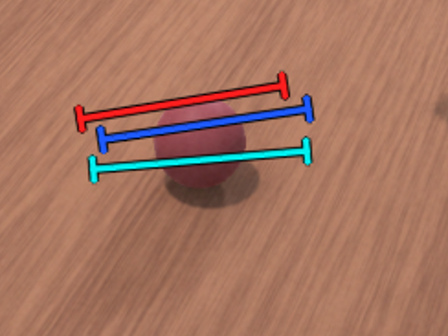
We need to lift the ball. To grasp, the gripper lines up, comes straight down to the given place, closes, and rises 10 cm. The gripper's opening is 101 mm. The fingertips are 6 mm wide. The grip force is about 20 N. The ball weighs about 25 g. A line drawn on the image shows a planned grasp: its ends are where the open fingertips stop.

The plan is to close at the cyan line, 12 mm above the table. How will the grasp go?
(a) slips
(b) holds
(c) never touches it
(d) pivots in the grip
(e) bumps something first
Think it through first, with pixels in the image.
Open fingertips: (93, 169) and (306, 151)
Way in: clear.
The fingers overlap it by 31 mm from their tips.
Width at the pads: 42 mm
Once gripped, the pads press on it head-on.
Weight: about 25 g
Center of mass: (199, 141), 3 mm horizontally from the middle of where it's gripped
The pads can hold that.
Answer: b
